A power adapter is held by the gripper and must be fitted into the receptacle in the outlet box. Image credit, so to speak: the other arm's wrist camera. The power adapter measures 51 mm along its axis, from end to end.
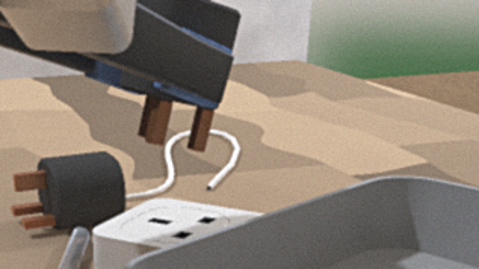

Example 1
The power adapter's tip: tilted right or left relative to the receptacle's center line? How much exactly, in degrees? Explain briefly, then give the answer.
Tip at (159, 142)
30 mm back along its center line: (177, 60)
If it were straight, that would be at (159, 59)
The difference has a component of 18.3 px right
At about 2.67 px/mm, that's 18.3 / 2.67 = 6.9 mm
Its tail end leans asin(6.9 / 30) = 13° that way, so its tip points left
Answer: left, 13°
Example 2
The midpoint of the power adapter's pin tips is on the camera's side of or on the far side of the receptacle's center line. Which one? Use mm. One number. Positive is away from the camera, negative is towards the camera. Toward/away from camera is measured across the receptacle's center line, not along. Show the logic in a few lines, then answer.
Tip at (159, 142), receptacle at (175, 223)
Gap along the axis ≈ 36.6 mm
Pushed straight in, it lands at (159, 233)
Its miss has a component of 9.1 px towards the camera
Scale that way ≈ 0.78 px/mm
Offset = 9.1 / 0.78 = 11.7 mm
Answer: -11.7
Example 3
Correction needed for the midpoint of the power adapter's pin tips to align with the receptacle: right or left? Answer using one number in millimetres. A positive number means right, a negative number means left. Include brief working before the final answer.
Tip at (159, 142), receptacle at (175, 223)
Gap along the axis ≈ 36.6 mm
Pushed straight in, it lands at (159, 233)
Its miss has a component of 15.9 px left
Scale that way ≈ 2.37 px/mm
Offset = 15.9 / 2.37 = 6.7 mm
Answer: 6.7
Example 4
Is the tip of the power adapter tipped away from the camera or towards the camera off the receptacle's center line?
towards
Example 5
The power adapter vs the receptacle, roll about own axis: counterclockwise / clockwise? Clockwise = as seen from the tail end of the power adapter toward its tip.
clockwise
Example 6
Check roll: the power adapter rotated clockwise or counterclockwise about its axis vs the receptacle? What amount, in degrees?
clockwise, 20°
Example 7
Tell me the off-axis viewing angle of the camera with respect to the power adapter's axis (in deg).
86°
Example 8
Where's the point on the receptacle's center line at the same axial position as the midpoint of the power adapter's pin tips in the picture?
(176, 135)
